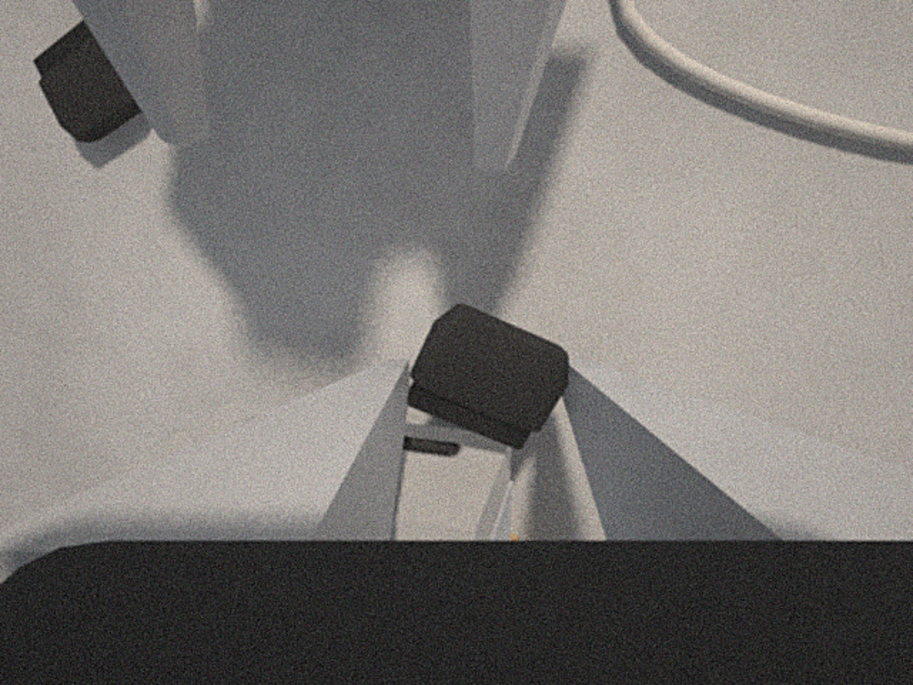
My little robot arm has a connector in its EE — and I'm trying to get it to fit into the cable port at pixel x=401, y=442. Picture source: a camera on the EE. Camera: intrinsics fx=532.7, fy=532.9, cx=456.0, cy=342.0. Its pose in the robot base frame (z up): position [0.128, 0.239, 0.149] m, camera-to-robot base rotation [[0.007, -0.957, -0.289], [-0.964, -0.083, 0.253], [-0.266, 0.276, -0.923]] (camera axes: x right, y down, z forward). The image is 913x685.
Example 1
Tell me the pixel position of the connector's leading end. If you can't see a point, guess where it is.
[464, 421]

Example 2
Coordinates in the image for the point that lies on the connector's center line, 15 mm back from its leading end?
[491, 371]

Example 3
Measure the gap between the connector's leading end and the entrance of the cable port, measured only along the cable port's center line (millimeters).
9.7

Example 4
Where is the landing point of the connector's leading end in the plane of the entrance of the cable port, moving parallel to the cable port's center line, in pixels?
[464, 457]

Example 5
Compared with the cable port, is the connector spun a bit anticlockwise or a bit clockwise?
anticlockwise

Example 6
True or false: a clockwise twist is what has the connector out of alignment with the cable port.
False

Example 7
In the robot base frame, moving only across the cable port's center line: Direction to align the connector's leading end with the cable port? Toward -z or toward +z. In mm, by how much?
3.2 mm -z

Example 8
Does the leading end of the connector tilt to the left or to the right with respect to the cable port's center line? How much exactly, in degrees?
23.6° left

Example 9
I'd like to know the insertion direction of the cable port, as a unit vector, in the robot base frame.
[-1.00, 0.00, 0.00]

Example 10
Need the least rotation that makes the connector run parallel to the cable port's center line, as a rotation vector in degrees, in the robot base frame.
[0, 0, 25]

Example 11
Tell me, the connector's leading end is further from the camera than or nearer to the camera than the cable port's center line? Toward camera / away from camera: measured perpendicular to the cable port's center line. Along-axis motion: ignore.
Nearer

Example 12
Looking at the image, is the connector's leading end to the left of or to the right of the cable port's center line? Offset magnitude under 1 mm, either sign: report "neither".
Right

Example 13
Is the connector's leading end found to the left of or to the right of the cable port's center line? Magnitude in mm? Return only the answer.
15.8 mm right

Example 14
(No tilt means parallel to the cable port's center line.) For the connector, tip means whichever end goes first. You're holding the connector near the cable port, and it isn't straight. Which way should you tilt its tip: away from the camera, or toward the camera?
toward

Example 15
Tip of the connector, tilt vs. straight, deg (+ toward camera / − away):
-8.4°

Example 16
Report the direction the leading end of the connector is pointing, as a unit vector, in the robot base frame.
[-0.91, 0.42, 0.00]
